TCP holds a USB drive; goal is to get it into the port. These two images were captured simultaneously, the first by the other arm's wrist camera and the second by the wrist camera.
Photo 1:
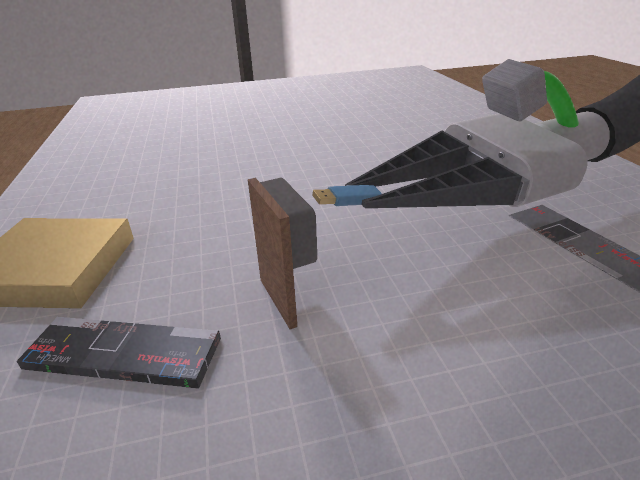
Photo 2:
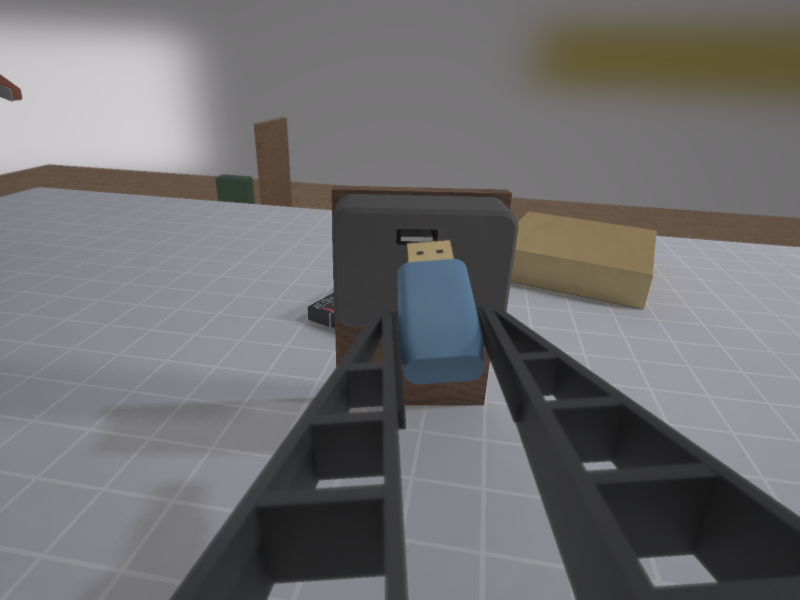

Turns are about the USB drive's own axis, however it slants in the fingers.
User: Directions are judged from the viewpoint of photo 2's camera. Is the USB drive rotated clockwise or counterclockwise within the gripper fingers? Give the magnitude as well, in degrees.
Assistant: 2 degrees counterclockwise
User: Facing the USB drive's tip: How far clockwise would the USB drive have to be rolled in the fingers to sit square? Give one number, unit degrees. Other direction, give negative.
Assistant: -2
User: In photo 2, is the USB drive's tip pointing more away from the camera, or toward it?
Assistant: away
